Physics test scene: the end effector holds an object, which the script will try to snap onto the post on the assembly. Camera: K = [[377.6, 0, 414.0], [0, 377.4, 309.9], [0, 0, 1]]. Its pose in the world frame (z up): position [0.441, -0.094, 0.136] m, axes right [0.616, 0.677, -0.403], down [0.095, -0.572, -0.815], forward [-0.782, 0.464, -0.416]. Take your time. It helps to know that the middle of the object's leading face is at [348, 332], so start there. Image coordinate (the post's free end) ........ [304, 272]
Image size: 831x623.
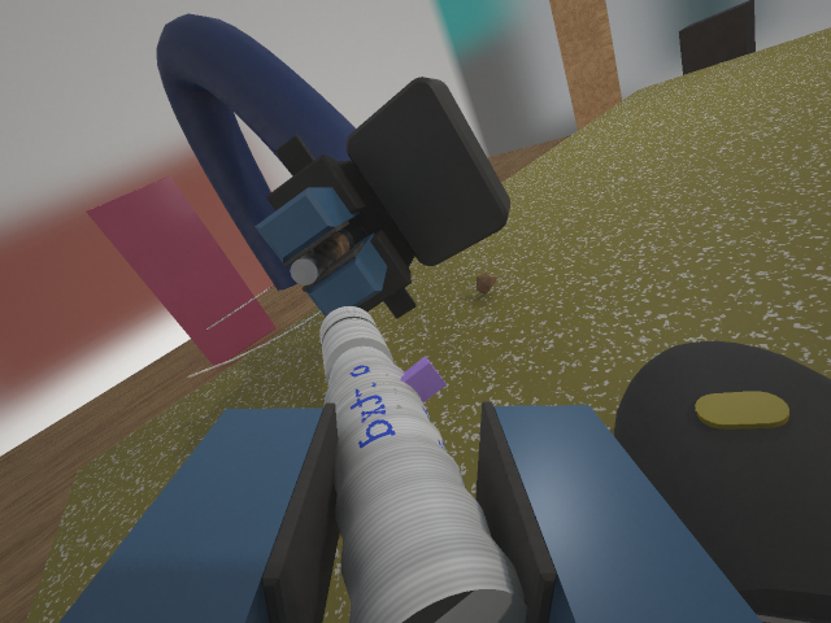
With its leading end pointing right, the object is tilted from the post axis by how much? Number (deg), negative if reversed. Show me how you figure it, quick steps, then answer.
Leading end at [348, 332]
50 mm back along its center line: [389, 460]
If it were straight, that would be at [294, 468]
The difference has a component of 92.3 px right
At about 7.37 px/mm, that's 92.3 / 7.37 = 12.5 mm
Its back end leans asin(12.5 / 50) = 14° that way, so its leading end points left
Answer: -14
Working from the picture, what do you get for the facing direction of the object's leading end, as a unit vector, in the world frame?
[-0.91, 0.41, -0.02]
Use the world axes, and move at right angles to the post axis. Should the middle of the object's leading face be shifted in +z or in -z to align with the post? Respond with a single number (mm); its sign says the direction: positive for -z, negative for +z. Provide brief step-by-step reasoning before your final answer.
Move right ≈ -11.5 mm, along [0.60, 0.69, -0.41]
Move down in the image ≈ -14.7 mm, along [-0.15, -0.40, -0.90]
z: -11.5 × -0.41 + -14.7 × -0.9 = 17.9 mm
Answer: -17.9
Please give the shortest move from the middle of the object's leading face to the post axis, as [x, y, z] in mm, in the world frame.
[-4.6, -2.1, 17.9]
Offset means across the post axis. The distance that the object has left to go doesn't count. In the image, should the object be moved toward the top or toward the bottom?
Top
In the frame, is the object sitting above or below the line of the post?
Below
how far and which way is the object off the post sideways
11.5 mm right
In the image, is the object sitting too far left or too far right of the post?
Right
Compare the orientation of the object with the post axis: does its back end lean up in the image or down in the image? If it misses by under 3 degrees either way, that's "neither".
neither
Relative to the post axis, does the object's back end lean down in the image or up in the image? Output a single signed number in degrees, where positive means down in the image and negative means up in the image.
0
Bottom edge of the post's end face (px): [305, 285]
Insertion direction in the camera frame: [-0.02, -0.31, 0.95]
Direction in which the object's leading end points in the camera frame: [-0.27, -0.30, 0.91]
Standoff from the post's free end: 5.7 mm
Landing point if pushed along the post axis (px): [351, 324]
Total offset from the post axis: 18.6 mm
